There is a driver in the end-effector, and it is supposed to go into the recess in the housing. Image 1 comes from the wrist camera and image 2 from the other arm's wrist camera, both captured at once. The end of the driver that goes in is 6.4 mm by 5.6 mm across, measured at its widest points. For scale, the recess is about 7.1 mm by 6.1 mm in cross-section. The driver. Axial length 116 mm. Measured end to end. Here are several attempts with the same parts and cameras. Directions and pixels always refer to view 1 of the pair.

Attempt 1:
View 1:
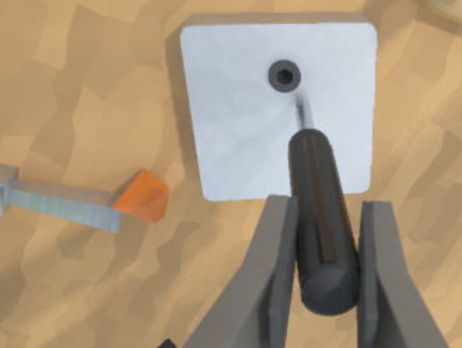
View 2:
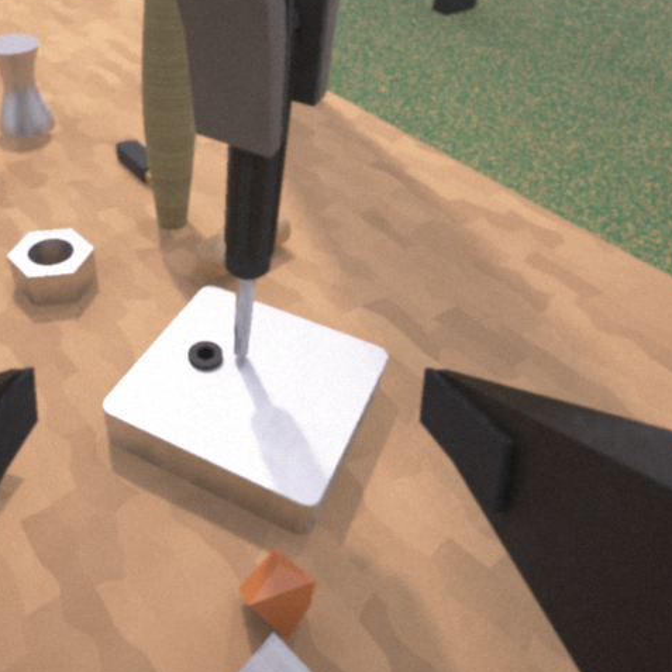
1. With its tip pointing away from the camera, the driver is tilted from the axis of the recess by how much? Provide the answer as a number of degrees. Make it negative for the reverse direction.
0

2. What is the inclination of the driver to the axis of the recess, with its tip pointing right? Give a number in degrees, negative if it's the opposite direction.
0

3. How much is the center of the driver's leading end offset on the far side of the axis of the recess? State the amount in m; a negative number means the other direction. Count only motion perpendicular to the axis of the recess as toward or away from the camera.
0.0114

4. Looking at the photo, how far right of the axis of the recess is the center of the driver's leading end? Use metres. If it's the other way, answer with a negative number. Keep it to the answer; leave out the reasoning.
0.0056

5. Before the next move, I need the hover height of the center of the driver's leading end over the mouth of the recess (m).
0.0002 m

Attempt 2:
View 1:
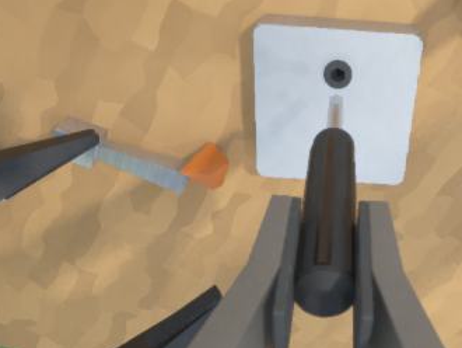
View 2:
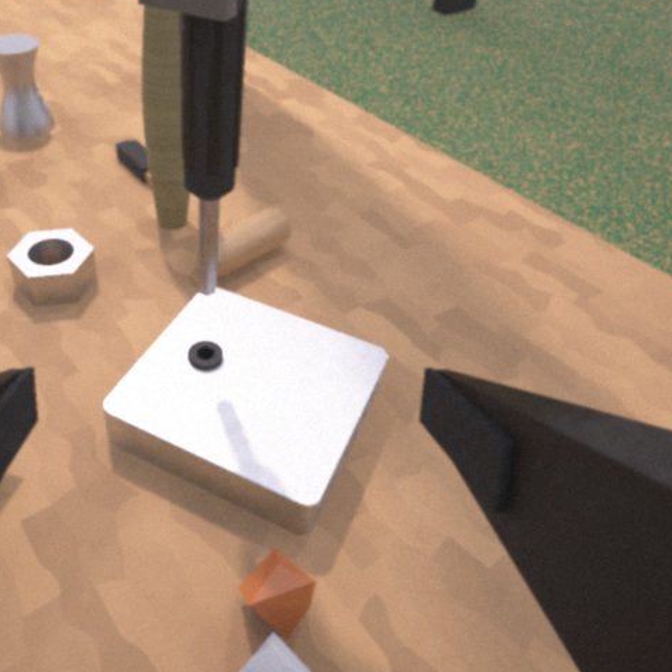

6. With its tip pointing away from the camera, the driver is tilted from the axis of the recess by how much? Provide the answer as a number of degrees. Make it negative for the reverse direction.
0

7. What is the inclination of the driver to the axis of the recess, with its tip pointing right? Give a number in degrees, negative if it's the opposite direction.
0

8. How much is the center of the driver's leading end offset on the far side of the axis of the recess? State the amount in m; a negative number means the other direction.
0.0000

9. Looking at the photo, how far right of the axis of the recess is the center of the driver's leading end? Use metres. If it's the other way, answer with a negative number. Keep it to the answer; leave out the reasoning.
0.0000

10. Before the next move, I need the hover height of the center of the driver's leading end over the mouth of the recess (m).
0.0292 m
